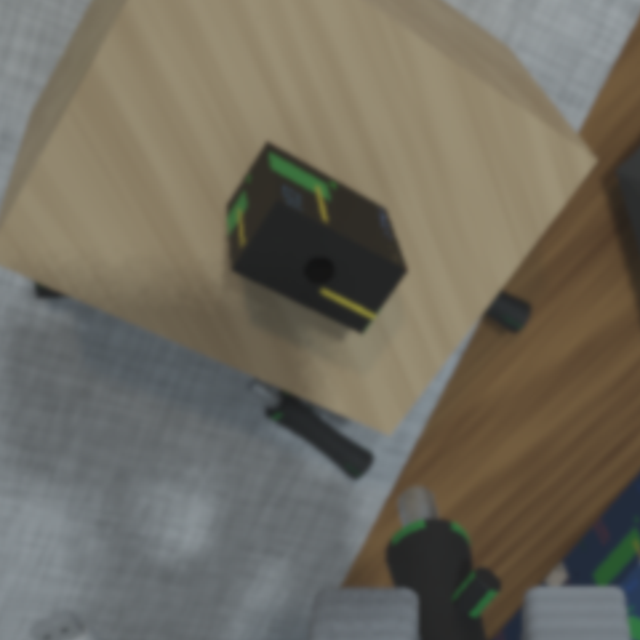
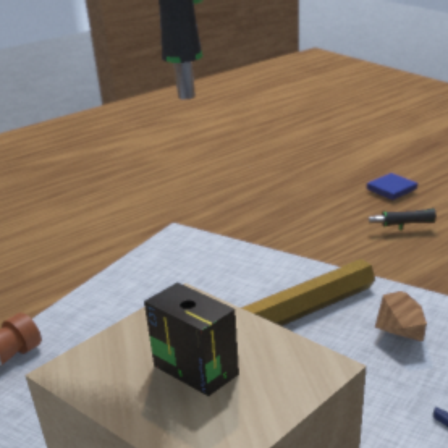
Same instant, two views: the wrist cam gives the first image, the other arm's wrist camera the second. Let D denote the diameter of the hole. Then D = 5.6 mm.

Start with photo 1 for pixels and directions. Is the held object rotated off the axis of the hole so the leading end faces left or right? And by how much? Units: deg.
1° right

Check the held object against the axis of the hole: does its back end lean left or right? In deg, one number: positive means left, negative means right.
1

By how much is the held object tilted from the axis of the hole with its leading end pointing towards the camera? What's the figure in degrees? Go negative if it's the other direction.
0

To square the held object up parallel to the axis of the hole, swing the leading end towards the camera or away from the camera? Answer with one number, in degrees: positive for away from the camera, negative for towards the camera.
0
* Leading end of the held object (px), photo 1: (416, 500)
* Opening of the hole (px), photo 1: (319, 270)
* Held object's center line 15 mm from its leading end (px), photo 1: (433, 576)
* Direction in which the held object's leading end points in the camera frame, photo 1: [-0.25, -0.56, 0.79]
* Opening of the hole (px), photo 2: (187, 304)
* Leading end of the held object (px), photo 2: (186, 96)
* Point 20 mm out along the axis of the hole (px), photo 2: (182, 251)
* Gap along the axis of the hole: 68.3 mm
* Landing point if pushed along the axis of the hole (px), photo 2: (205, 305)
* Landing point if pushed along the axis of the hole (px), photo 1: (353, 267)
